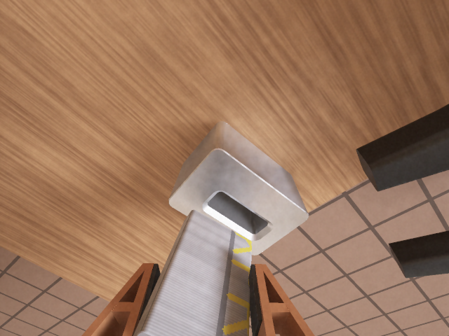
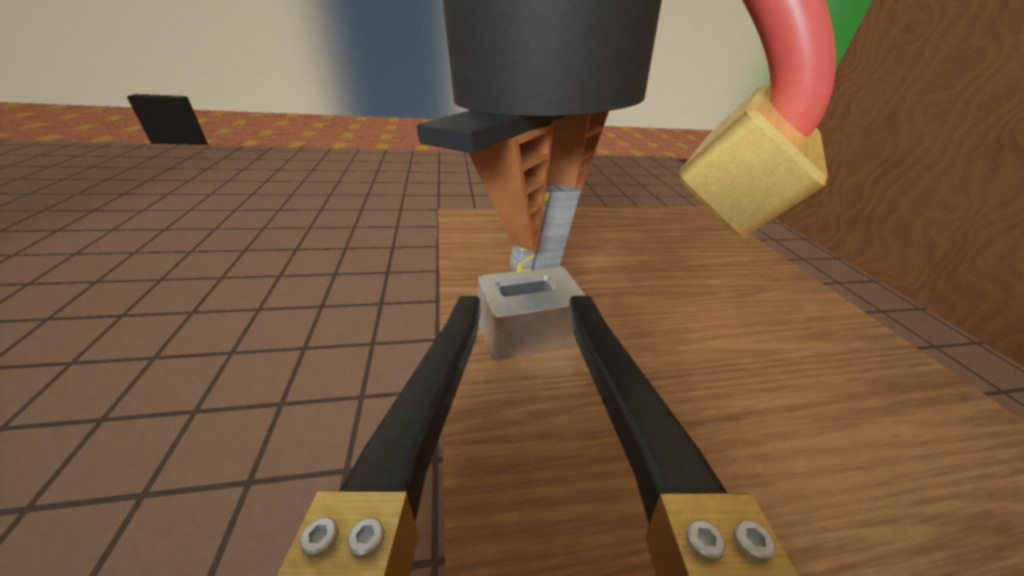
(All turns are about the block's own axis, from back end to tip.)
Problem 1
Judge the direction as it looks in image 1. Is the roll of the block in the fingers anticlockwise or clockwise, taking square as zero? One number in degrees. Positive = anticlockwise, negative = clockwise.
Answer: -29.0
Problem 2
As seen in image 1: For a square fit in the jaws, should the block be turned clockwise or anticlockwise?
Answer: Anticlockwise
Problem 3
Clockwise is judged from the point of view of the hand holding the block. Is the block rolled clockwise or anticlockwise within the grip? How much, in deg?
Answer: 29.0 deg clockwise
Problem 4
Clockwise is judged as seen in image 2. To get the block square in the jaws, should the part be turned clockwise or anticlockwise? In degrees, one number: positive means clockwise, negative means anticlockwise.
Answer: -29.0
